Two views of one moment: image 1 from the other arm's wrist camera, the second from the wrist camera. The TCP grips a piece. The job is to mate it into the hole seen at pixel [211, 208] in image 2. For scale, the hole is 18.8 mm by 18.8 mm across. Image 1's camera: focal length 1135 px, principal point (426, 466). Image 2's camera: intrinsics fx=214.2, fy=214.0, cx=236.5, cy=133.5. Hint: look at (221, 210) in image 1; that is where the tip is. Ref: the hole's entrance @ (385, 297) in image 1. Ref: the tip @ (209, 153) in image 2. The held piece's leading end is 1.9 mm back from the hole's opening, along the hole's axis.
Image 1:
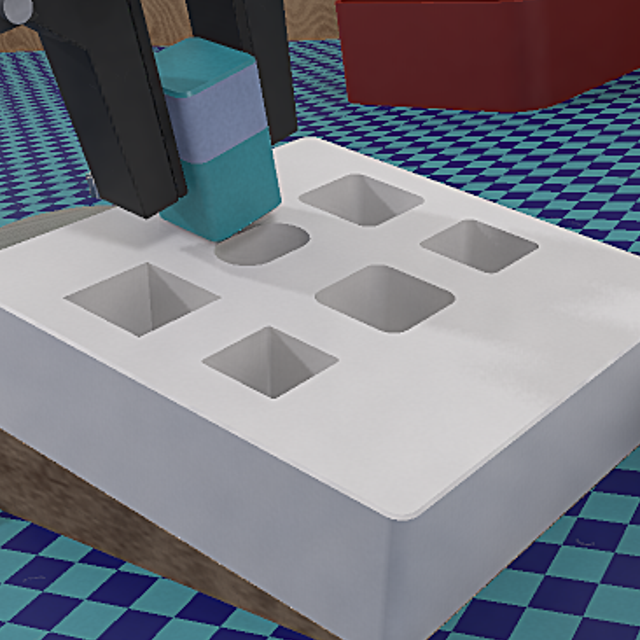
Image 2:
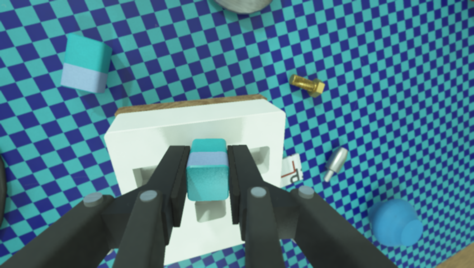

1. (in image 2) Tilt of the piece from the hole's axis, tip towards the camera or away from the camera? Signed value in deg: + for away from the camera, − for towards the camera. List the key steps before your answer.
Tip at (209, 153)
20 mm back along its center line: (208, 173)
If it were straight, that would be at (217, 174)
The difference has a component of 2.8 px towards the camera
At about 1.83 px/mm, that's 2.8 / 1.83 = 1.5 mm
Its back end leans asin(1.5 / 20) = 4° that way, so its tip points away from the camera
Answer: +4
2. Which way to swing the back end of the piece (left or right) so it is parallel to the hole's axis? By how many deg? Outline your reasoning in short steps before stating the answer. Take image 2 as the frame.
Tip at (209, 153)
20 mm back along its center line: (208, 173)
If it were straight, that would be at (217, 174)
The difference has a component of 8.2 px left
At about 2.26 px/mm, that's 8.2 / 2.26 = 3.6 mm
Its back end leans asin(3.6 / 20) = 10° that way, so its tip points right
Answer: Right, 10°
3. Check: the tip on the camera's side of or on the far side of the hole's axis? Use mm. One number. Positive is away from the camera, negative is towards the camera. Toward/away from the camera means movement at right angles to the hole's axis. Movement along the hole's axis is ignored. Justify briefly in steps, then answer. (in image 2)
Image 2: tip at (209, 153), hole at (211, 208)
Image 1: tip at (221, 210), hole at (385, 297)
Let g be the gap along the axis, d the offset away from image 2's camera, and s the offset to the right in image 2
s ≈ 8.1 mm
In image 2 it looks -27.3 mm out along the axis: 0.69 g + 0.72 d - 0.03 s = -27.3
In image 1 it looks 13.7 mm out along the axis: 0.88 g - 0.22 d + 0.42 s = 13.7
Solving: g = 1.9 mm, d = -39.4 mm
Answer: -39.4
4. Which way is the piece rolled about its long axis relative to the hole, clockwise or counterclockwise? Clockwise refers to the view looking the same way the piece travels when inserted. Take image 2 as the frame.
Clockwise
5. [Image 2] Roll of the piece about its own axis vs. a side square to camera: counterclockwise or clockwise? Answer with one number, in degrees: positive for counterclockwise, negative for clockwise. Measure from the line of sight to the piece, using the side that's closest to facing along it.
+3
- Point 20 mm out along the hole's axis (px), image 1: (392, 185)
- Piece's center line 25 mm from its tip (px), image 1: (191, 81)
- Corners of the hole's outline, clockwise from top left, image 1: (306, 297), (377, 261), (463, 297), (395, 337)
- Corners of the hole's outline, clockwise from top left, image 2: (194, 200), (225, 193), (226, 216), (197, 223)
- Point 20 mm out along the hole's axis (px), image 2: (217, 235)
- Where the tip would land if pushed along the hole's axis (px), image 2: (208, 151)
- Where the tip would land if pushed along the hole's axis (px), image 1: (221, 220)
